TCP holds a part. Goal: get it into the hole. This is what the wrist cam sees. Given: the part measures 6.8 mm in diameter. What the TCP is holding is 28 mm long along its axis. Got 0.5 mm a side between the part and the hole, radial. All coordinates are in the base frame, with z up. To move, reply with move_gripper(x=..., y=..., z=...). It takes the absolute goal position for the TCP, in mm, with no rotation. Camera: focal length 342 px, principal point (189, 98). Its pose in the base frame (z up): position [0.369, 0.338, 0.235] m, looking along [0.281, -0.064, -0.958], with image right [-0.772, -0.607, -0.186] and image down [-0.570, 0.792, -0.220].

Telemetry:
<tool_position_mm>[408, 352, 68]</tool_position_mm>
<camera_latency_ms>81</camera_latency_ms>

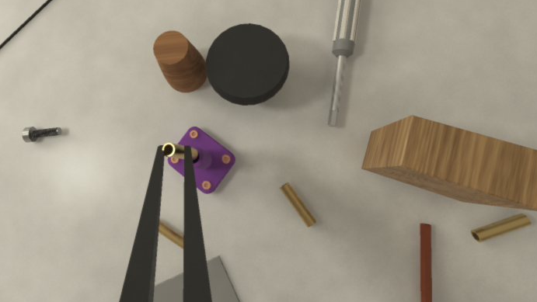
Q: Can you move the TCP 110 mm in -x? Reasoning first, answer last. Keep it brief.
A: Now at [408, 352, 68]
Move by [-110, 0, 0]
x: 408 - 110 = 298
y: 352 + 0 = 352
z: 68 + 0 = 68
Final answer: move_gripper(x=298, y=352, z=68)
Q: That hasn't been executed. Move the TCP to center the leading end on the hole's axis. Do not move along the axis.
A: move_gripper(x=407, y=353, z=68)
